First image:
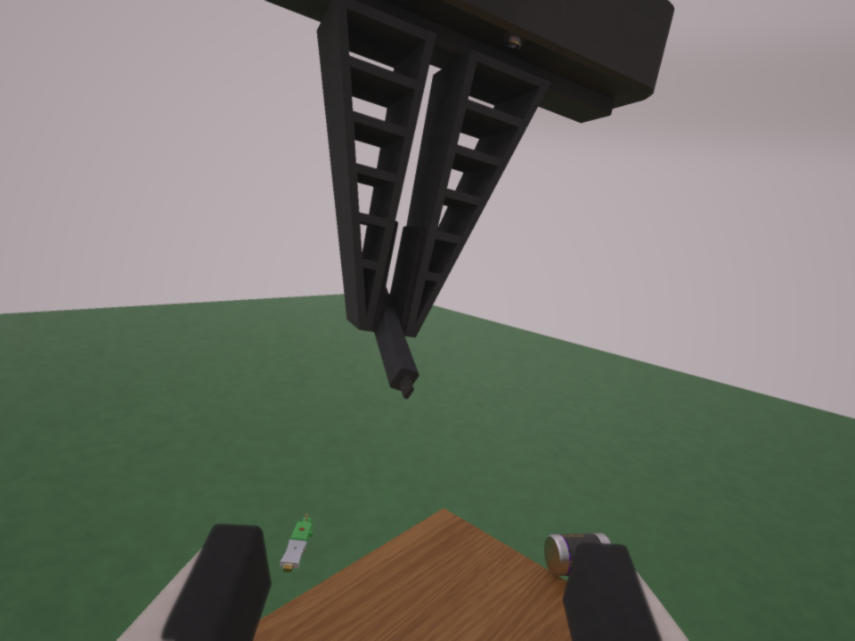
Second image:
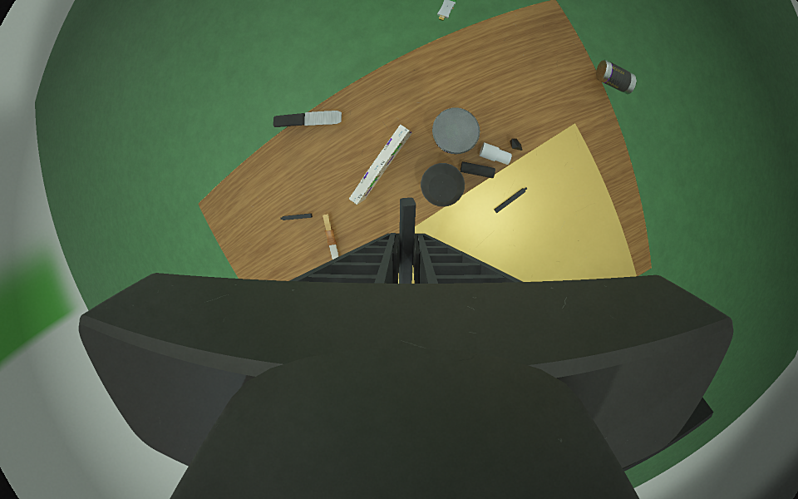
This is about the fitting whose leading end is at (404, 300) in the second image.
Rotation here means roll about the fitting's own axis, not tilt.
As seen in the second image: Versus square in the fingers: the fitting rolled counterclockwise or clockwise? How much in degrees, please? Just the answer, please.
counterclockwise, 13 degrees
